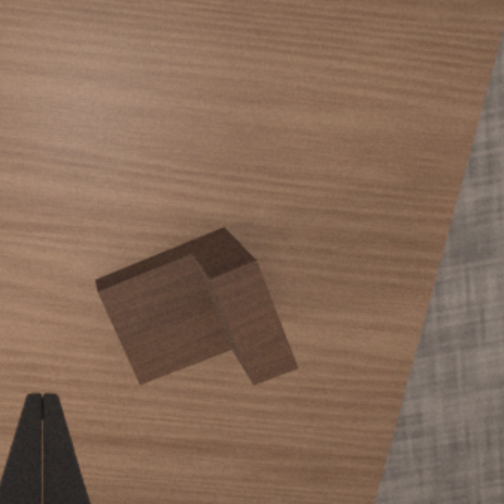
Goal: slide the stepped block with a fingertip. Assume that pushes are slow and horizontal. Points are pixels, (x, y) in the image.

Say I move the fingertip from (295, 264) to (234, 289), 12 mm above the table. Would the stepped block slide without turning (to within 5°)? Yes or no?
Yes
